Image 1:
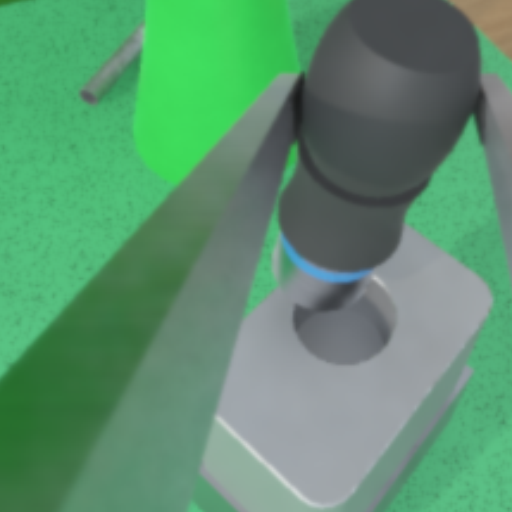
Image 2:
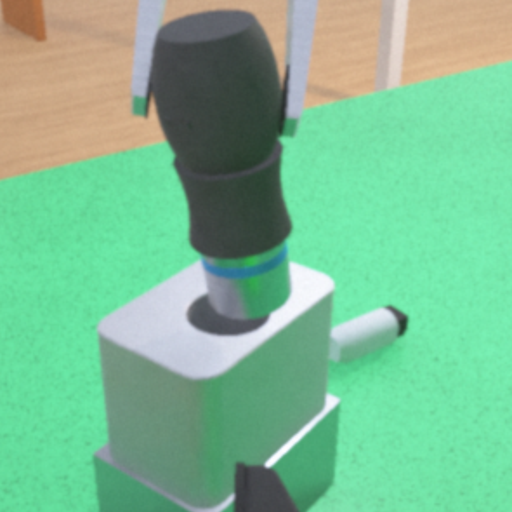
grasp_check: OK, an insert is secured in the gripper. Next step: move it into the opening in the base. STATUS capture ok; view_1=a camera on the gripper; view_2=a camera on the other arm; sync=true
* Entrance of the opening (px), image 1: [344, 313]

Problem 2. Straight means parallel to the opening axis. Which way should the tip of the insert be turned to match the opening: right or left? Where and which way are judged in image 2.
Left

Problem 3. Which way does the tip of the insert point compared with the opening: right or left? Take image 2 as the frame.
Right
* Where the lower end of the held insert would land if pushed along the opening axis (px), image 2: [250, 324]
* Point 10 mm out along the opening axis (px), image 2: [227, 285]
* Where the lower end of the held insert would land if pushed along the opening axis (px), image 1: [318, 288]

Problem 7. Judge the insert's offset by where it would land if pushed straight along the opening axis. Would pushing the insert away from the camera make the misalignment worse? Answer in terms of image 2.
No

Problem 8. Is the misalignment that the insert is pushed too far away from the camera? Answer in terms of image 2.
No
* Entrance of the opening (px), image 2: [227, 311]
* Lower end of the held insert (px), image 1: [321, 267]
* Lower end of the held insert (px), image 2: [251, 295]

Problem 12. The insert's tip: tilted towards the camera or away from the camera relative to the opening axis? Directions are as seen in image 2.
Away

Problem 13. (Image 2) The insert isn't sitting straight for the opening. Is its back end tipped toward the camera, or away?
Toward
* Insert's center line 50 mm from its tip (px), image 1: [368, 145]
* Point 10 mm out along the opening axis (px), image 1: [347, 295]
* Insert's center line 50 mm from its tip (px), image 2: [226, 149]
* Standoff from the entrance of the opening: 1.1 cm

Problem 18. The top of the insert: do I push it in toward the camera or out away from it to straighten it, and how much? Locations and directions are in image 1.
In toward the camera, 3 degrees

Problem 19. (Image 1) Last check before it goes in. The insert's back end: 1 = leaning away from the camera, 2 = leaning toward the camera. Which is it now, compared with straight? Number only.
1
